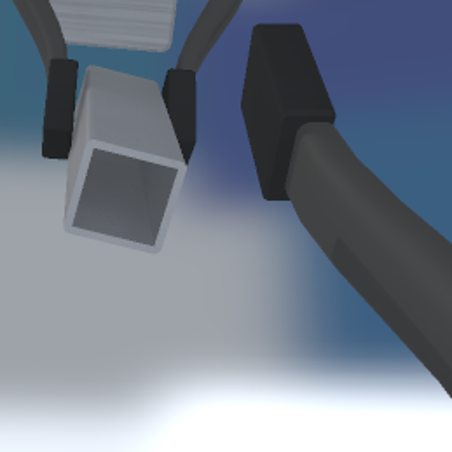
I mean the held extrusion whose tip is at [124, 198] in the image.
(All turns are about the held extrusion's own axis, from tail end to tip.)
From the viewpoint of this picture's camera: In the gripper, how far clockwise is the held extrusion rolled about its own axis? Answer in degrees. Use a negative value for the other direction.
10
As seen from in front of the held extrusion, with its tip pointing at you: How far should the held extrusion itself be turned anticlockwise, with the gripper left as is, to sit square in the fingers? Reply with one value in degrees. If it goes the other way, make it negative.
10
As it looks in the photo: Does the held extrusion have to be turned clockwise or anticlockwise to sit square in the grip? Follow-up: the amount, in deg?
10 degrees anticlockwise
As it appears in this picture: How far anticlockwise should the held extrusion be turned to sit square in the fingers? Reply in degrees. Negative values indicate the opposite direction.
10
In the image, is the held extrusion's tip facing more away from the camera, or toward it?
toward
